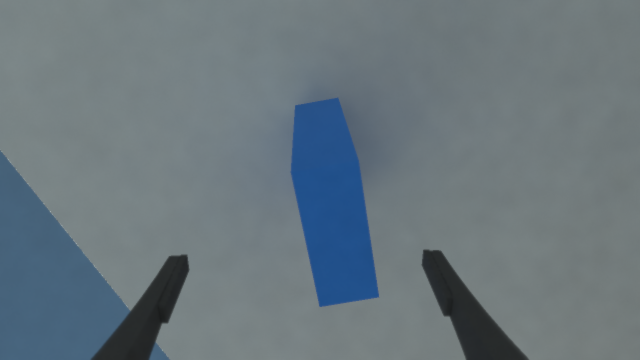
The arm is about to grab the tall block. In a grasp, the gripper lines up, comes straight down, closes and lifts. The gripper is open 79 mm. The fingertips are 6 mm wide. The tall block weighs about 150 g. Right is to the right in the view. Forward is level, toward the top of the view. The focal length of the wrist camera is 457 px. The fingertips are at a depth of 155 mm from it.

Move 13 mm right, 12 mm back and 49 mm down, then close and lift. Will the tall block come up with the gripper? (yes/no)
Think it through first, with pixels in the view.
Open fingertips: [245, 223] and [421, 220]
Their height above the table: 79 mm
Way in: clear.
The fingers overlap it by 25 mm from their tips.
Width at the pads: 26 mm
Once gripped, the pads press on it about 10° from head-on.
Weight: about 150 g
Center of mass: [330, 185], 6 mm horizontally from the middle of where it's gripped
The pads can hold that.
Answer: yes

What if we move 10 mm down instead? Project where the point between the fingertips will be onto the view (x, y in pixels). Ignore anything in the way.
[306, 244]

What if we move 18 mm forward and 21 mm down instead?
[305, 187]

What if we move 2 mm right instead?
[313, 259]

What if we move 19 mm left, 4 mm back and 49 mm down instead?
[261, 206]
